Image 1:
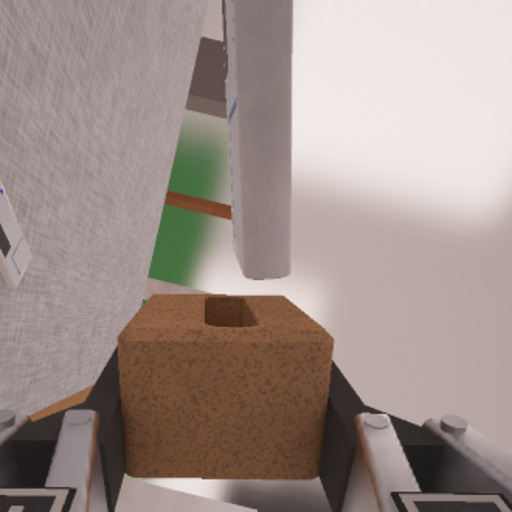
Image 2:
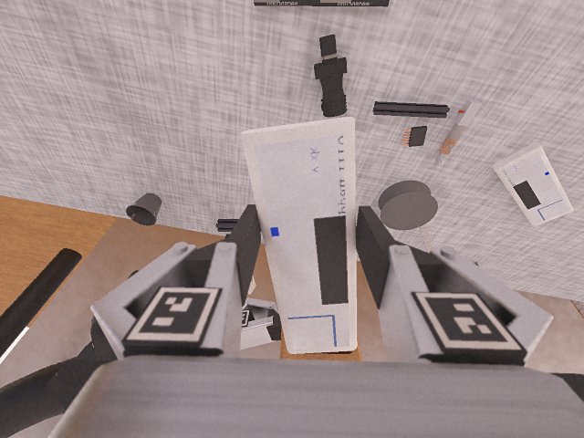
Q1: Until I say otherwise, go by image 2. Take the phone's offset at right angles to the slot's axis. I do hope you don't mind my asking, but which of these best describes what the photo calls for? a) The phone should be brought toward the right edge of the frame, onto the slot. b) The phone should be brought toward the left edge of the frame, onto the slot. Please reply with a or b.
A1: b

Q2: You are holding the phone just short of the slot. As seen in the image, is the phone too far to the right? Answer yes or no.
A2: Yes

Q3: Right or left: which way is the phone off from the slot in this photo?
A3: It's off to the right.

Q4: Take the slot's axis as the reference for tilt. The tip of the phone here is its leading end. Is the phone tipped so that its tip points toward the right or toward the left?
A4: Its tip points toward the right.

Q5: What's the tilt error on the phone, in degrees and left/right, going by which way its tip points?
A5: 7° right

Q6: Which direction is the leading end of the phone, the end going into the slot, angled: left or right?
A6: right

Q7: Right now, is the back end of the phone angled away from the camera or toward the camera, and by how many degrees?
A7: Away from the camera, 4 degrees

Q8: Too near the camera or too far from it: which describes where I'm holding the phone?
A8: Too near the camera.

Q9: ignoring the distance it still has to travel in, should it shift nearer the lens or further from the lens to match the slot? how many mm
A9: further from the lens, 7.5 mm

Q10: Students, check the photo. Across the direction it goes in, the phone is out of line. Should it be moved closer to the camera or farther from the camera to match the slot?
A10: Farther
